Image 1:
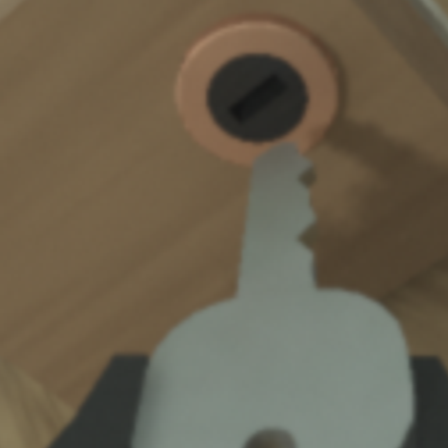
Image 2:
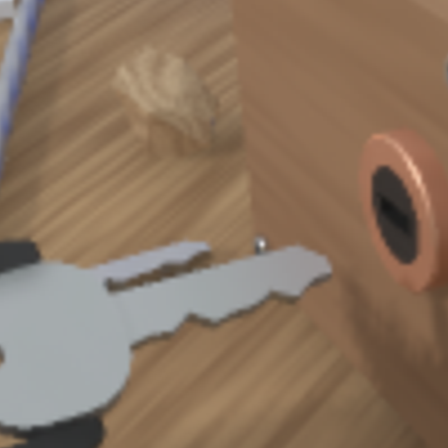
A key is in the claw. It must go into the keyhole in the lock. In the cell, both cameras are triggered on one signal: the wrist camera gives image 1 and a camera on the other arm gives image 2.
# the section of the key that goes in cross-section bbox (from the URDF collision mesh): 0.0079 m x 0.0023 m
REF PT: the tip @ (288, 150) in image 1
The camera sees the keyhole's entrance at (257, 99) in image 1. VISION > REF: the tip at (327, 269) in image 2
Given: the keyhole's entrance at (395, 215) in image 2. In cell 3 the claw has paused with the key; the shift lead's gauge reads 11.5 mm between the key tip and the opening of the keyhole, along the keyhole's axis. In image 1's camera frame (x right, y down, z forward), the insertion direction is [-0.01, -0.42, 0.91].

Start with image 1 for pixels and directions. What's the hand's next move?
Roll the key 31 deg counterclockwise, as seen from its tail end. Move the key 4 mm left and 1 mm to the near side. Then push it straight in.
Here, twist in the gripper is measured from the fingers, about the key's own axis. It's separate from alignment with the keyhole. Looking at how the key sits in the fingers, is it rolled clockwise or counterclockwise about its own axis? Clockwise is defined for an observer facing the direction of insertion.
counterclockwise
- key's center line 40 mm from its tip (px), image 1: (275, 403)
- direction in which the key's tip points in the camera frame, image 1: [0.02, -0.39, 0.92]
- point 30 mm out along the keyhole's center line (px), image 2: (185, 278)
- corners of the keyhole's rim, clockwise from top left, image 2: (379, 192), (409, 218), (410, 238), (380, 212)
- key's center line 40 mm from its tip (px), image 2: (34, 349)
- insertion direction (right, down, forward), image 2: [0.87, -0.33, 0.38]
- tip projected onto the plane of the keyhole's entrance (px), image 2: (404, 245)
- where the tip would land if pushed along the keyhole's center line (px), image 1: (287, 106)
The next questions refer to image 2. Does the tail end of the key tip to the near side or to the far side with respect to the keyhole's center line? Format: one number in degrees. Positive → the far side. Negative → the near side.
-1
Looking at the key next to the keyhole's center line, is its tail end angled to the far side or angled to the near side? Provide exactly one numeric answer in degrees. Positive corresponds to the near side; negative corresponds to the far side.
+1
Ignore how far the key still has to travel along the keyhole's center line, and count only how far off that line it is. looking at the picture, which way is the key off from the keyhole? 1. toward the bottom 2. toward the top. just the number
1
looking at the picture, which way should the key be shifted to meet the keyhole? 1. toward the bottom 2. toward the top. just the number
2
